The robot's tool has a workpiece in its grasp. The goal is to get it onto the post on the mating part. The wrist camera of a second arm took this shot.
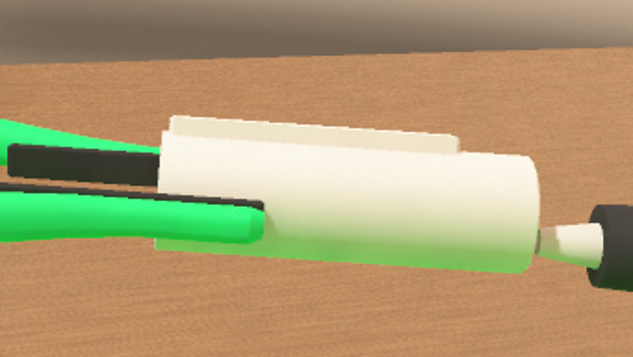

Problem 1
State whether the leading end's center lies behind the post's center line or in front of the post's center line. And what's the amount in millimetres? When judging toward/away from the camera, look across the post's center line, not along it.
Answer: in front, 2 mm

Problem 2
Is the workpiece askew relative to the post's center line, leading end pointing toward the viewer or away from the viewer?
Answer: away

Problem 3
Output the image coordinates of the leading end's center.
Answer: [524, 214]

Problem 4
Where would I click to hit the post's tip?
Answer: [537, 241]

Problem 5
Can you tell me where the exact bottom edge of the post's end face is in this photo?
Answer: [536, 255]

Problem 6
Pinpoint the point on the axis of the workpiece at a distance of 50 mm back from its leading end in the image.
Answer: [193, 192]

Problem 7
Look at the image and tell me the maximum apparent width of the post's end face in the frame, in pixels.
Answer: 28 px

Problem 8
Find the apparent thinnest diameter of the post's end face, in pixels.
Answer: 6 px

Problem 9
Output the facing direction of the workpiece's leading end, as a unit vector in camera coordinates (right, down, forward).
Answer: [1.00, 0.07, 0.04]

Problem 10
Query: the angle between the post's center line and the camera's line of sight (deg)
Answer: 76.8°

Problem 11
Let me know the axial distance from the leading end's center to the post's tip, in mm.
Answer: 3 mm

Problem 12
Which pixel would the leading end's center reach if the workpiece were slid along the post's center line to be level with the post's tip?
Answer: [542, 216]

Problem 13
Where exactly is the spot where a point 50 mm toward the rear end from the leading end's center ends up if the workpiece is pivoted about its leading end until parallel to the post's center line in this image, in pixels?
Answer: [193, 191]
